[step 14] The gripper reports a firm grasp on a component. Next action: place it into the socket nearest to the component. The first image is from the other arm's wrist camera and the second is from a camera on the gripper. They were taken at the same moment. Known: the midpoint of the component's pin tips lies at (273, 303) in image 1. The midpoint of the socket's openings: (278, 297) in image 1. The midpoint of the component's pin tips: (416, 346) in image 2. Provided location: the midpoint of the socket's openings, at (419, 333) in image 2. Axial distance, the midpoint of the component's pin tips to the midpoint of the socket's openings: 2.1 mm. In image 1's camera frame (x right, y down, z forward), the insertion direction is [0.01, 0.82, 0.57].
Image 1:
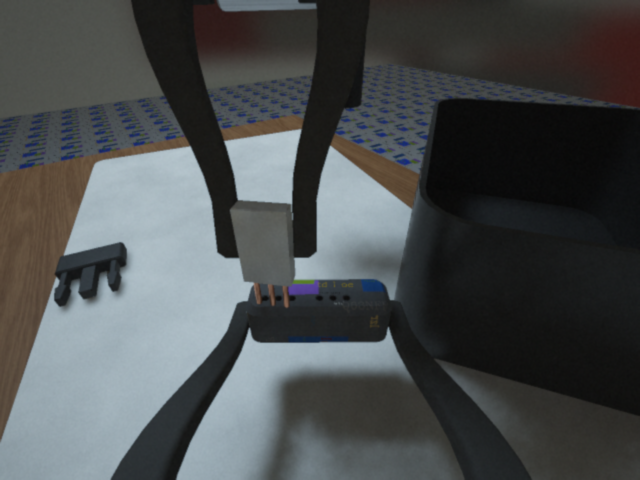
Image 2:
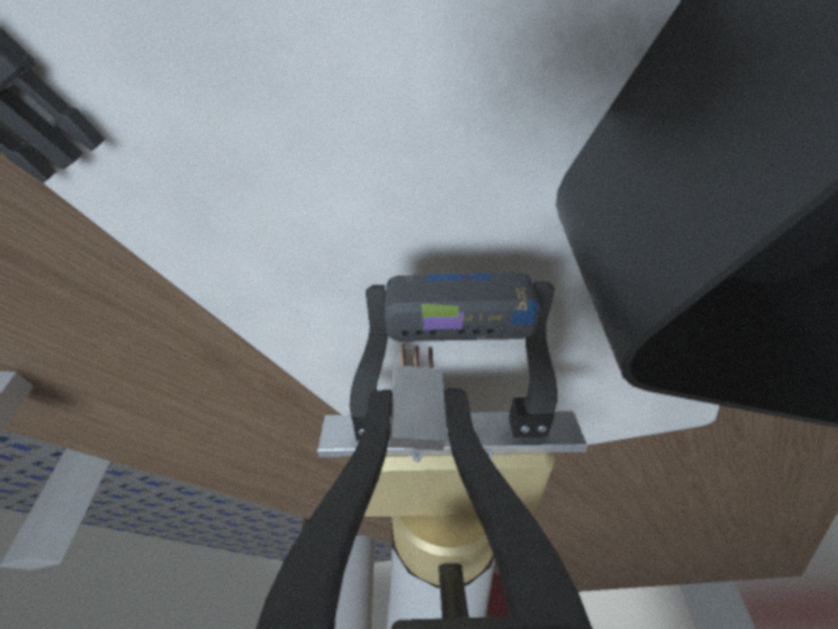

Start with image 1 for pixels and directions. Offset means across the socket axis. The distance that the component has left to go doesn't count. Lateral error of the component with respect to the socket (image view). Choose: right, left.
Left

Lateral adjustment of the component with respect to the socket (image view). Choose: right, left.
Right

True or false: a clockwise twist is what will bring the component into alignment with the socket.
False

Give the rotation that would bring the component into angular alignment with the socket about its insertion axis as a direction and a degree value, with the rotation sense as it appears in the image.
anticlockwise 10 deg

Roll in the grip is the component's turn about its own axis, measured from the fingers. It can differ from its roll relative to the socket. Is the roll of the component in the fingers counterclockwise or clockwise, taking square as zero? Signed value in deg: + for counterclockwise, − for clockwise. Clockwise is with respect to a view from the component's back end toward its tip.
-10

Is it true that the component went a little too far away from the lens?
No
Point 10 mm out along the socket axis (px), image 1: (276, 277)
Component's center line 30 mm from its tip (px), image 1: (264, 232)
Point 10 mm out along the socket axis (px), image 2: (420, 354)
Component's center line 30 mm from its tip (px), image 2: (418, 419)
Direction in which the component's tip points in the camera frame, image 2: [-0.01, -0.72, 0.70]
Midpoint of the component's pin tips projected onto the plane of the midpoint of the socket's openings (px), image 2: (416, 342)
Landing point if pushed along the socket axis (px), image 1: (273, 307)

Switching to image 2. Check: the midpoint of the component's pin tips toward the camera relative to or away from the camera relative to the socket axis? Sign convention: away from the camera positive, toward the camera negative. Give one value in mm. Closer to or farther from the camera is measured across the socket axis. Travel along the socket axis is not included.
5.1

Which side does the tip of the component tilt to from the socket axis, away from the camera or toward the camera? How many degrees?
0°
